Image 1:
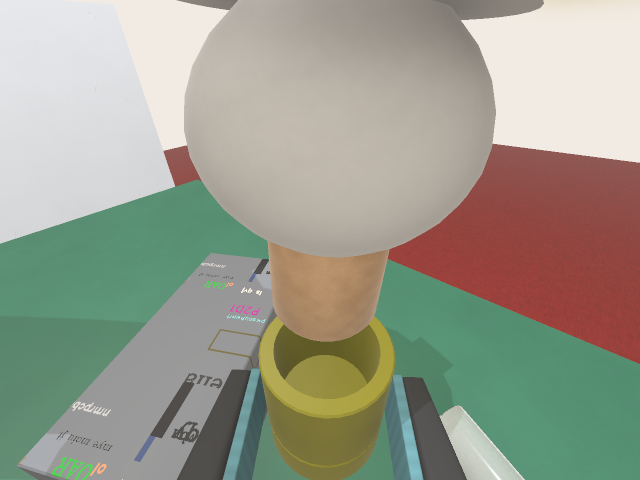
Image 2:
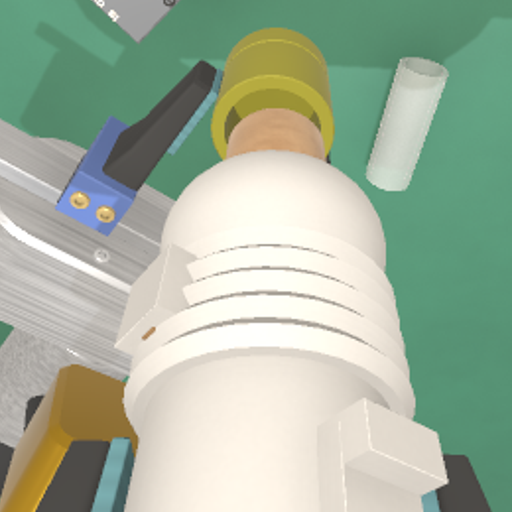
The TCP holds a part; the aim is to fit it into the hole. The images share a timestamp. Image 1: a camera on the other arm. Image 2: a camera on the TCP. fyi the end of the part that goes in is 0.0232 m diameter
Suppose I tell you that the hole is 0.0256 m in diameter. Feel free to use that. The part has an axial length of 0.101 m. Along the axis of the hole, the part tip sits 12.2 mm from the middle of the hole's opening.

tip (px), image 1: (324, 299)
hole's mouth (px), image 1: (326, 345)
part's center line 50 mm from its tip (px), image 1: (343, 20)
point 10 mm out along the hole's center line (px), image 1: (327, 316)
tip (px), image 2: (276, 148)
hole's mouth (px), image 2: (272, 133)
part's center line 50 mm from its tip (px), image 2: (271, 311)
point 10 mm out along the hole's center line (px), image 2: (271, 153)
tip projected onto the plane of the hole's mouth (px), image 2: (277, 123)
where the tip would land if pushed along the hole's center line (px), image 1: (323, 334)
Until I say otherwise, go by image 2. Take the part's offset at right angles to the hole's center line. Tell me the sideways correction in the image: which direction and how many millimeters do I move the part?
Left, 1 mm
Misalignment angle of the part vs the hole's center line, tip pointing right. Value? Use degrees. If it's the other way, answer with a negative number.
-1
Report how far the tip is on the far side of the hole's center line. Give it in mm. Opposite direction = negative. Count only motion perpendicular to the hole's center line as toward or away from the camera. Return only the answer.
-3
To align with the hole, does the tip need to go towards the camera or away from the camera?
away
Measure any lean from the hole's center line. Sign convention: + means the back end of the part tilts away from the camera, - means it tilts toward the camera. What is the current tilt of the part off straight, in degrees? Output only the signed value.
+2
